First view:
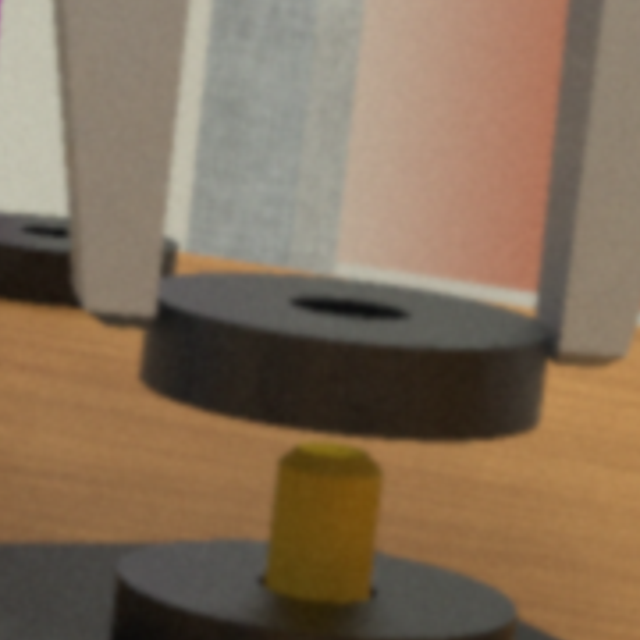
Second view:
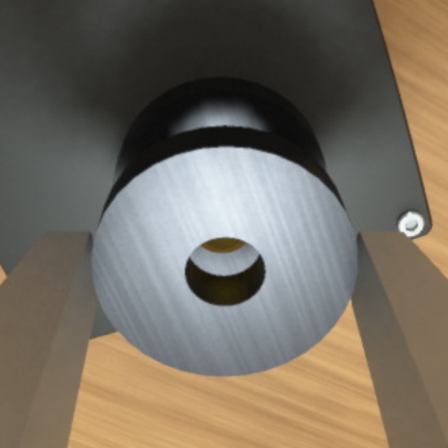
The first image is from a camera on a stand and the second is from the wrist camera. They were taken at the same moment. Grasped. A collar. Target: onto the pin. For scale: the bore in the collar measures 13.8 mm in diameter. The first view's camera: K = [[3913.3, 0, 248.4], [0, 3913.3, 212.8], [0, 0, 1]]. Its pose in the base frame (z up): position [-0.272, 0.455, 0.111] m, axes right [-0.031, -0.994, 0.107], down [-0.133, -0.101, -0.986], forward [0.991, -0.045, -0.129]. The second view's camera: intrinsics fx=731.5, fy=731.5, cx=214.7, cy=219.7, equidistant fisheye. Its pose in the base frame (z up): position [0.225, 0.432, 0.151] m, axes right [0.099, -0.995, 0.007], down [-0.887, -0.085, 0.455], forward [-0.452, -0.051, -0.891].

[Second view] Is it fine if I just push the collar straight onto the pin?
Yes. It's lined up and straight, so slide it straight on.
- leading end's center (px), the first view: (339, 399)
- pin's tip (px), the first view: (332, 449)
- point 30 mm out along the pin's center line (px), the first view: (361, 186)
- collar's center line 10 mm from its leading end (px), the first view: (349, 311)
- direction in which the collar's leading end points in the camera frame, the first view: [-0.11, 0.99, 0.13]
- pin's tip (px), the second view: (222, 231)
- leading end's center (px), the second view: (224, 243)
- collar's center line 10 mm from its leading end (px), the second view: (225, 271)
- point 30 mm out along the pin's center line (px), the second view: (225, 322)
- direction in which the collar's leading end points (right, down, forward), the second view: [-0.01, -0.46, 0.89]
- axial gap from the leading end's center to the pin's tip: 5.7 mm
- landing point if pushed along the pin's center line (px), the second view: (223, 228)
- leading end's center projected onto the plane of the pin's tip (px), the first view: (333, 448)

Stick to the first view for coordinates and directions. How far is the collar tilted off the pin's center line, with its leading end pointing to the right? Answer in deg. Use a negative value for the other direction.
0

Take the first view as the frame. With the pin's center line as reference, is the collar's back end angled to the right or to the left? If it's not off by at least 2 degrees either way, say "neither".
neither
